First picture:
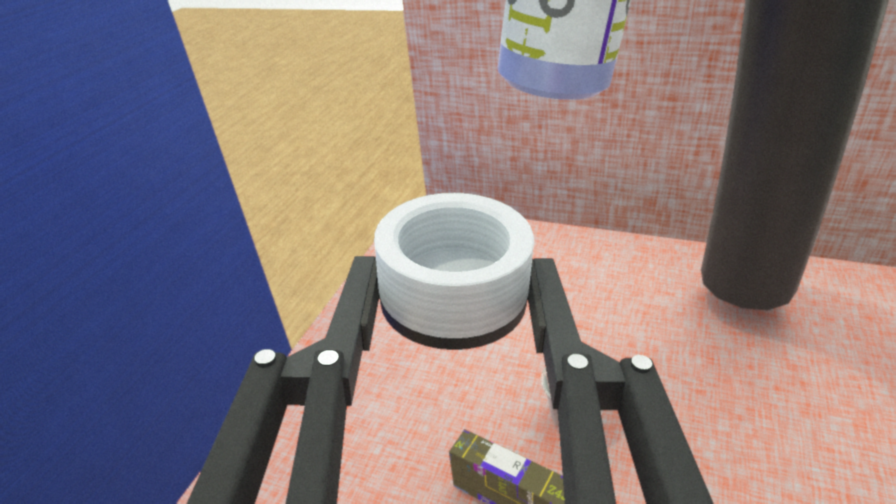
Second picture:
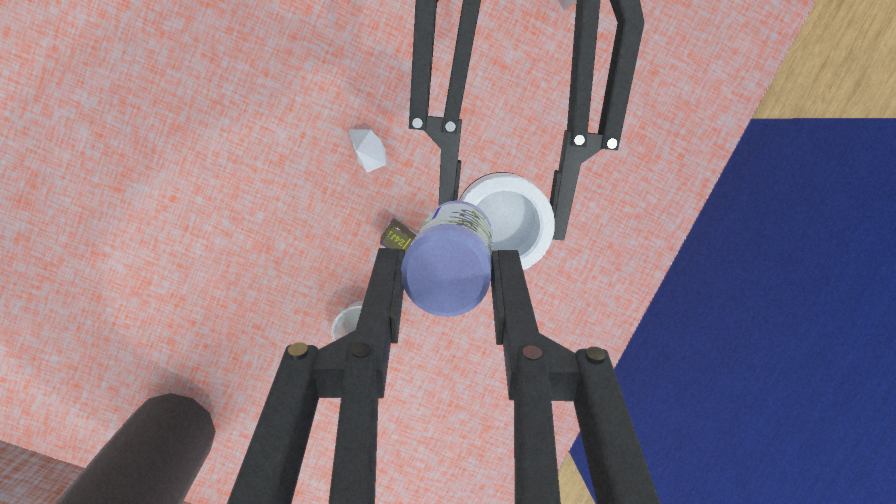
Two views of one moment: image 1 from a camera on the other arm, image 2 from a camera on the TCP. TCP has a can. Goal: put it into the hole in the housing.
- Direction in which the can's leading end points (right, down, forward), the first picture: [-0.08, 0.82, 0.57]
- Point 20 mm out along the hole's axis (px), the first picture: [455, 171]
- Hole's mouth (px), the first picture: [454, 233]
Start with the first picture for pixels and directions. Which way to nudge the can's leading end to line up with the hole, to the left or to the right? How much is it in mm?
Left, 22.6 mm
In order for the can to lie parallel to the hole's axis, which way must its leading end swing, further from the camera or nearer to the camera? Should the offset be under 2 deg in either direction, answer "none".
Further
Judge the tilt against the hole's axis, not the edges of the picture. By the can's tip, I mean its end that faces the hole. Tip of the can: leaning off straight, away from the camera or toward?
Toward
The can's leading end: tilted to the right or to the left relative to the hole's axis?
Left
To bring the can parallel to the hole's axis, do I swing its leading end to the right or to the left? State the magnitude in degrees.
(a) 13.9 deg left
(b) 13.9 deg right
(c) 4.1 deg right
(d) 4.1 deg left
c
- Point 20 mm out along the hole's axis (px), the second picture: [509, 234]
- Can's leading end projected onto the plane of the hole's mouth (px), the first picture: [534, 240]
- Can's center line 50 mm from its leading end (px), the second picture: [446, 271]
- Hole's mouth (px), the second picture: [505, 226]
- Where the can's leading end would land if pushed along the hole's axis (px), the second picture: [456, 214]
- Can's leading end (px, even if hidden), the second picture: [458, 234]
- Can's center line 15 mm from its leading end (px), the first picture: [564, 15]
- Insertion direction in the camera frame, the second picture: [0.01, -0.22, 0.98]
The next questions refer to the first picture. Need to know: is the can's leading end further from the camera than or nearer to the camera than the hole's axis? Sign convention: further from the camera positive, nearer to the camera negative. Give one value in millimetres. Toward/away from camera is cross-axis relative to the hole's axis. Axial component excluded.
-1.1
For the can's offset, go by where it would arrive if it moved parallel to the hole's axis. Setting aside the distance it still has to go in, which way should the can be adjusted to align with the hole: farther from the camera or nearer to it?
Farther
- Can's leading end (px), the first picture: [552, 82]
